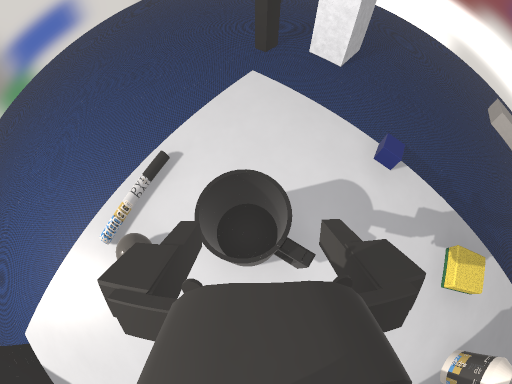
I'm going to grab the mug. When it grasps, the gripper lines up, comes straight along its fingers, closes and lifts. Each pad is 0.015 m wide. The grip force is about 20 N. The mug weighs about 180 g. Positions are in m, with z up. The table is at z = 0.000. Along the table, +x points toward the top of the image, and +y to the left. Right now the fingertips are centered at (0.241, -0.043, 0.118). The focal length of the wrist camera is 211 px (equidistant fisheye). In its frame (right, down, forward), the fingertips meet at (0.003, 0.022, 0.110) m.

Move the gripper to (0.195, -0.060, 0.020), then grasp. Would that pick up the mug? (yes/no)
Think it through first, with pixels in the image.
Open fingertips: (242, 298) and (309, 296)
Their height above the table: 0.020 m
Way in: clear.
Between the pads: nothing. They close 0.028 m to the side of it.
Answer: no

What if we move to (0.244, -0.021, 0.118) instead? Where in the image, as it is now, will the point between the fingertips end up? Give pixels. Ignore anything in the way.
(221, 229)

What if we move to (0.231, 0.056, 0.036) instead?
(157, 256)

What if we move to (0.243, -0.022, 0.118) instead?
(222, 230)

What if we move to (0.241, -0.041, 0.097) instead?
(257, 240)
